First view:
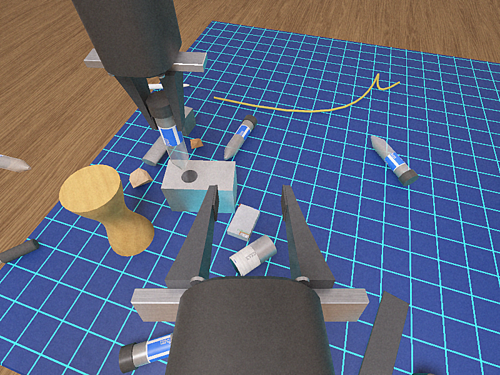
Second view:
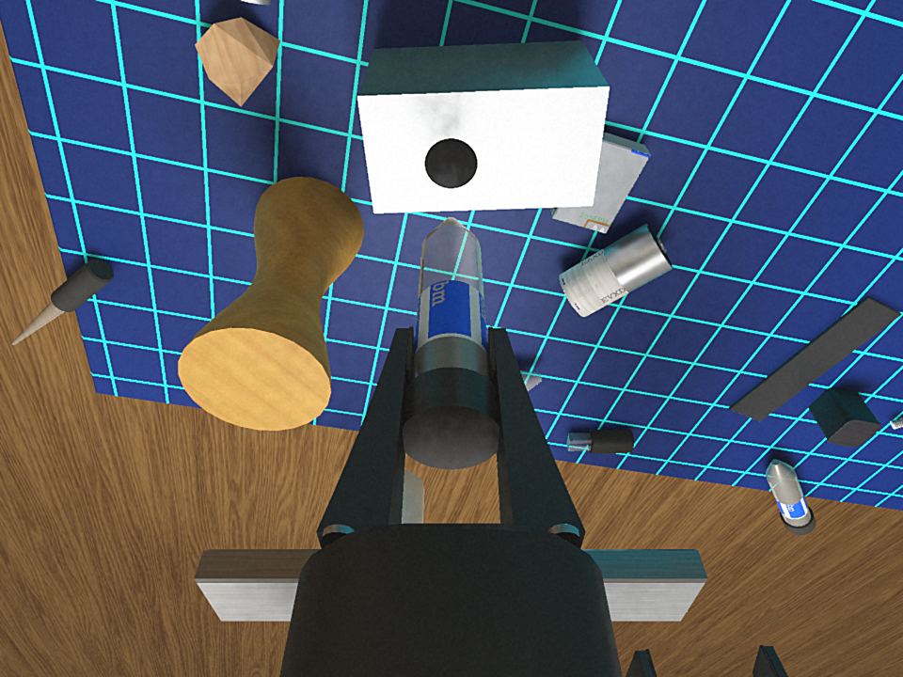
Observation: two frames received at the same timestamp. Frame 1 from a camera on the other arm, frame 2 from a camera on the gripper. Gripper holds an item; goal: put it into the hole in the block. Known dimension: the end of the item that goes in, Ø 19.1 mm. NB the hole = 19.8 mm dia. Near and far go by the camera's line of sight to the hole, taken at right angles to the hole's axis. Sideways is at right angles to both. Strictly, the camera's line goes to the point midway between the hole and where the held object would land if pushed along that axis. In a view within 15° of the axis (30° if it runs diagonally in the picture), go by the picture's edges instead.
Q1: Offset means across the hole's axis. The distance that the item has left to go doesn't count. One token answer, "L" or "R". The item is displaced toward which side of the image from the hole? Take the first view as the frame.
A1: L
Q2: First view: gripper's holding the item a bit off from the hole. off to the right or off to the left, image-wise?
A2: to the left
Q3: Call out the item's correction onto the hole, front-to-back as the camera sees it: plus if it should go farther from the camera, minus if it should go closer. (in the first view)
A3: +8.0 mm
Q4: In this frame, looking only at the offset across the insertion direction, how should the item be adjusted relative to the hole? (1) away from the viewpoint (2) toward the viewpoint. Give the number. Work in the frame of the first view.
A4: 1
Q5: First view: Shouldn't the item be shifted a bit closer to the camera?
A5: No
